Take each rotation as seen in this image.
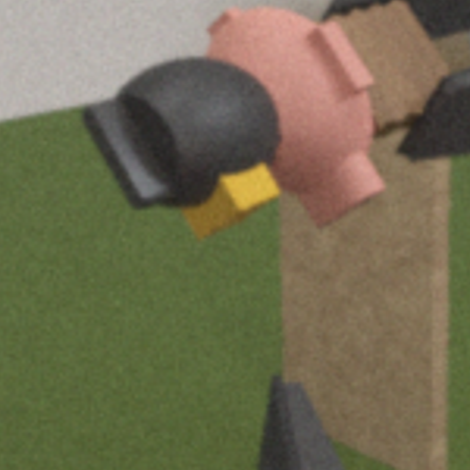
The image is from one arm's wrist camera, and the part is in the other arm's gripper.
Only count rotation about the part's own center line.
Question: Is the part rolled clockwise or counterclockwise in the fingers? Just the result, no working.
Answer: Clockwise
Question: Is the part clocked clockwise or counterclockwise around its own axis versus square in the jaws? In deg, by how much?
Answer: Clockwise, 21 degrees
